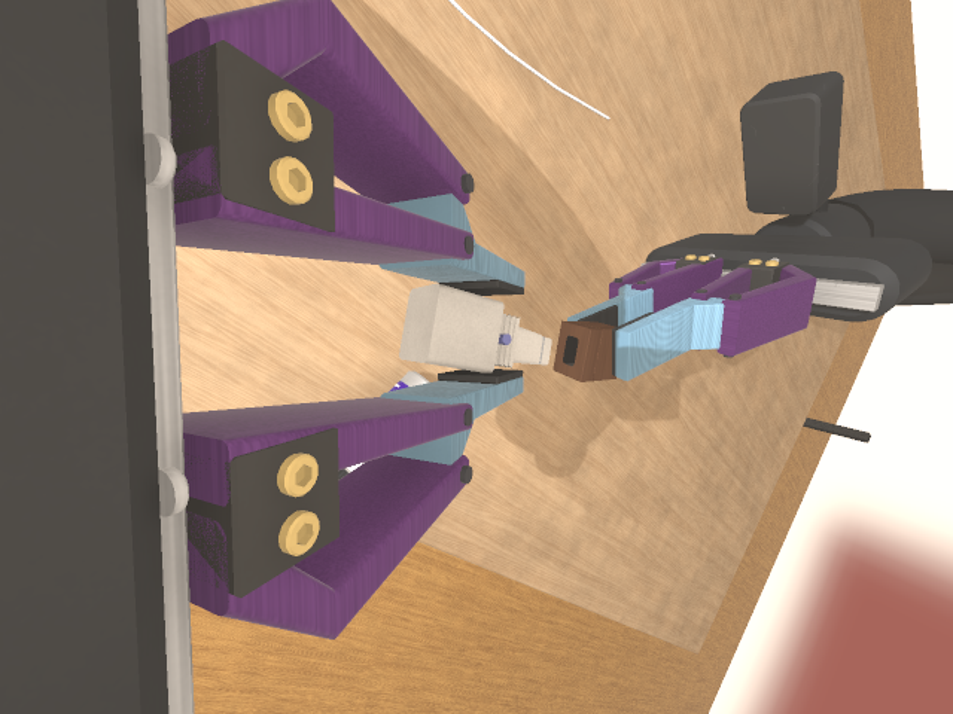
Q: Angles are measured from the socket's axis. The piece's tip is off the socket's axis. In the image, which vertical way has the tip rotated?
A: Down

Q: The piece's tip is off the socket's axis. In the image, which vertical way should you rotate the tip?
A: Up

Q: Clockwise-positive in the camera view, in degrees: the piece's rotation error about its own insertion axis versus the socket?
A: -12.6°

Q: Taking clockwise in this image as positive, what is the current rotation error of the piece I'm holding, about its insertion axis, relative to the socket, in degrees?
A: -12.6°

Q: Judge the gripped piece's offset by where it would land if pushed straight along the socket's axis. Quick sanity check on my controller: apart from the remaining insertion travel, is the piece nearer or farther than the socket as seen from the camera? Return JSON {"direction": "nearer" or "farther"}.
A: {"direction": "farther"}
